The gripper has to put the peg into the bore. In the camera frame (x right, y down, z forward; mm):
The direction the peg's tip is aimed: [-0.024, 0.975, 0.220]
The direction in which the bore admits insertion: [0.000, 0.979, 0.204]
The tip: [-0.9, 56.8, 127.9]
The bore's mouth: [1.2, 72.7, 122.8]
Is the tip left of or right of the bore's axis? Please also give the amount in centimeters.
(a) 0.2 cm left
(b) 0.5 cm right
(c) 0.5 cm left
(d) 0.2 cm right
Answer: a
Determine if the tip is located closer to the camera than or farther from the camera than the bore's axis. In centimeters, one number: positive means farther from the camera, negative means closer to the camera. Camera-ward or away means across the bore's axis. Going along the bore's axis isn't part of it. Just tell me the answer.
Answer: +0.8
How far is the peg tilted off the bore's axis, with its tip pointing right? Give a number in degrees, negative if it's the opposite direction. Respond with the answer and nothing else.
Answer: -1.4
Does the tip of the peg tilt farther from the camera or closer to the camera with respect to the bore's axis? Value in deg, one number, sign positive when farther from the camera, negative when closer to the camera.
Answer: +0.9
